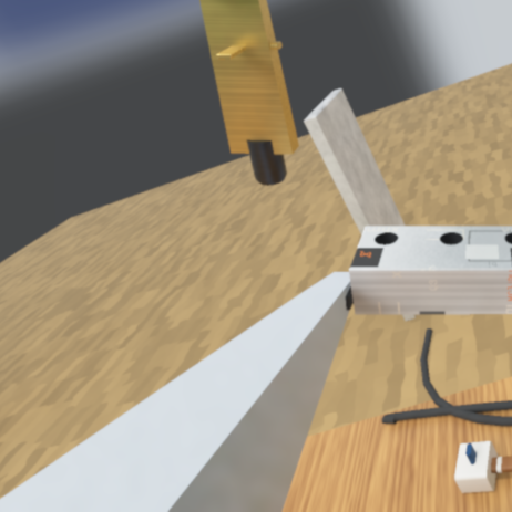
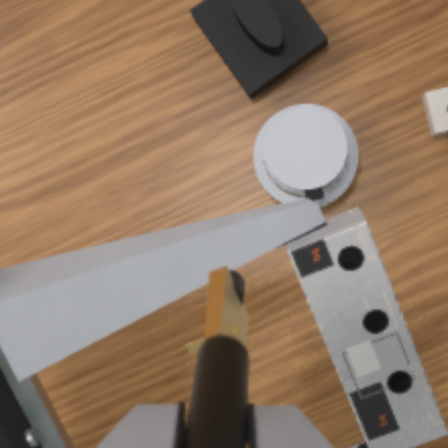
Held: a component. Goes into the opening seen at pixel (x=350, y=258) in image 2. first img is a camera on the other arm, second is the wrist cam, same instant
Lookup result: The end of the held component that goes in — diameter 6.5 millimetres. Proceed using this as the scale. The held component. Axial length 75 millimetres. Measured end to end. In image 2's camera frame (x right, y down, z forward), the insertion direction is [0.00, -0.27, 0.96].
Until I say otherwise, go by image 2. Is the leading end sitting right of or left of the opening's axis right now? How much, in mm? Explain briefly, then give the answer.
Leading end at (230, 281), opening at (350, 258)
Gap along the axis ≈ 33.3 mm
Pushed straight in, it lands at (229, 238)
Its miss has a component of 113.4 px left
Scale that way ≈ 3.8 px/mm
Offset = 113.4 / 3.8 = 29.8 mm
=> Left, 29.8 mm

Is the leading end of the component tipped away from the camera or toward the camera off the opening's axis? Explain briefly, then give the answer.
If it were straight, the component would be seen about 20° from end-on
It's seen about 22° from end-on
Its back end leans 22 - 20 = 2° away from the camera, so its leading end points toward the camera
=> Toward

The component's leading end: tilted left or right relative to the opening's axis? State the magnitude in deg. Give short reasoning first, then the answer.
Leading end at (230, 281)
50 mm back along its center line: (220, 390)
If it were straight, that would be at (233, 379)
The difference has a component of 15.2 px left
At about 5.79 px/mm, that's 15.2 / 5.79 = 2.6 mm
Its back end leans asin(2.6 / 50) = 3° that way, so its leading end points right
=> Right, 3°

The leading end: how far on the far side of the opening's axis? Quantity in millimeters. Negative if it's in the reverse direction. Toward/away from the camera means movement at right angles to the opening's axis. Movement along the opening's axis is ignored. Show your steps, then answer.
Image 2: leading end at (230, 281), opening at (350, 258)
Image 1: leading end at (272, 179), opening at (386, 238)
Let g be the gap along the axis, d the offset away from image 2's camera, and s the offset to the right in image 2
s ≈ -29.8 mm
In image 2 it looks -6.2 mm out along the axis: 0.34 g + 0.92 d + 0.18 s = -6.2
In image 1 it looks 15.5 mm out along the axis: 0.84 g - 0.19 d + 0.51 s = 15.5
Solving: g = 33.5 mm, d = -13.3 mm
=> -13.3
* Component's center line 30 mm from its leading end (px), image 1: (241, 38)
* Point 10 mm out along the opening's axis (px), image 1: (383, 209)
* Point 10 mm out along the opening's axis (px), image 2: (356, 270)
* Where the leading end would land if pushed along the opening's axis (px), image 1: (297, 300)
